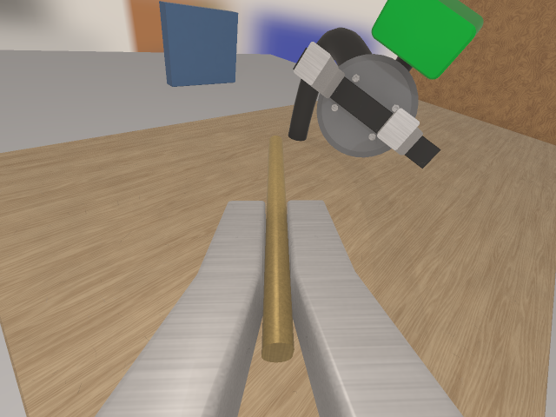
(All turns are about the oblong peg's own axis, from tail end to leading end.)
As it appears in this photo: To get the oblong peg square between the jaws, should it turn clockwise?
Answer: No

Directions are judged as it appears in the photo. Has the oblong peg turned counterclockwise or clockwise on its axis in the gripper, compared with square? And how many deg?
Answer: 5° clockwise

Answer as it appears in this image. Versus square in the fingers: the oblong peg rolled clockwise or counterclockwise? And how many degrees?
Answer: 5° clockwise
